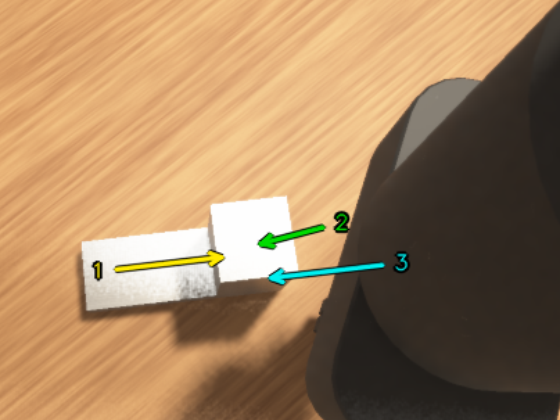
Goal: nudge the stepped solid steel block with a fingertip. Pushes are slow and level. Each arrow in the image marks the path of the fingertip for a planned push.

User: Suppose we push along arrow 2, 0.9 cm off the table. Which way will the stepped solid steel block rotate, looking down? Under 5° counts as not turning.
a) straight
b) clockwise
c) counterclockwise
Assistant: a
